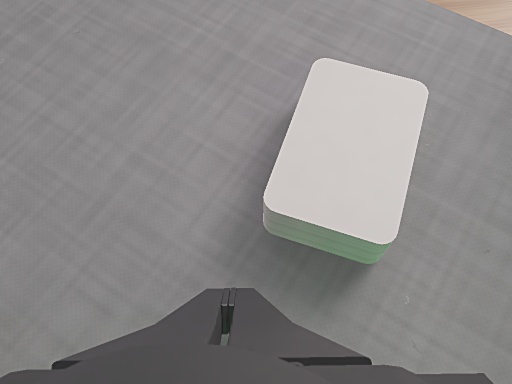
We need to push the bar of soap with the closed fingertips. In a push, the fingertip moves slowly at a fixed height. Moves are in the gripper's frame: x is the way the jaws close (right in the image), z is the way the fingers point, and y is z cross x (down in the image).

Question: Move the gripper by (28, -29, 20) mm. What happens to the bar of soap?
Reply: It slides along with almost no turn.

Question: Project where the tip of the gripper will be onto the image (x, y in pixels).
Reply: (302, 210)
